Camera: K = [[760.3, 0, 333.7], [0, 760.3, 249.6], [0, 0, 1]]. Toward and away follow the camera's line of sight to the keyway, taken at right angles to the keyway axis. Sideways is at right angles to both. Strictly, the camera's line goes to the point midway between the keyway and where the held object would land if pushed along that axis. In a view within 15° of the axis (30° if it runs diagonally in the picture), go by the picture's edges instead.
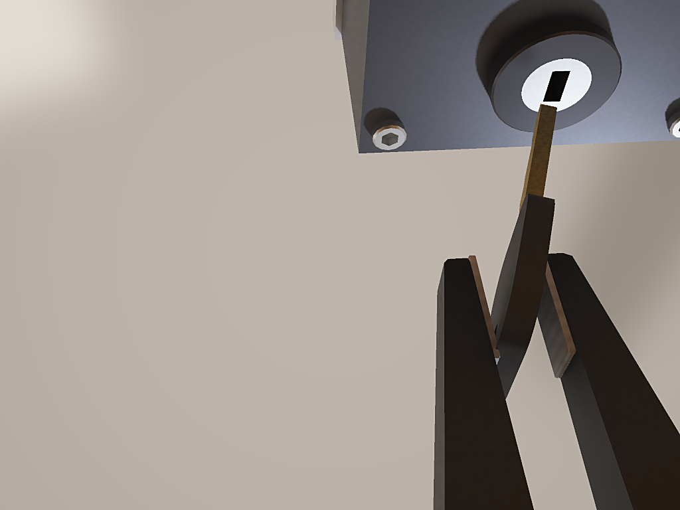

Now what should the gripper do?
Tilt the held key's back end 18° to the right and 12° away from the viewer, pivoting on its tip. Move the held key 3 mm to the right and 2 mm away from the viewer. Then push it straight in.
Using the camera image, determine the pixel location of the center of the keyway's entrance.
(556, 86)
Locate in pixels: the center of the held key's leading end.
(546, 109)
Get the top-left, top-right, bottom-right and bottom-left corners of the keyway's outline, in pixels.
(552, 71), (570, 70), (560, 101), (542, 101)
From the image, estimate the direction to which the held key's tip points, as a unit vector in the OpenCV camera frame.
[0.28, -0.74, 0.61]
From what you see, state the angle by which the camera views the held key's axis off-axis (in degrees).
39°
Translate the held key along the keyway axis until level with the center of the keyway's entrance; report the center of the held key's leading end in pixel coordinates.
(537, 84)
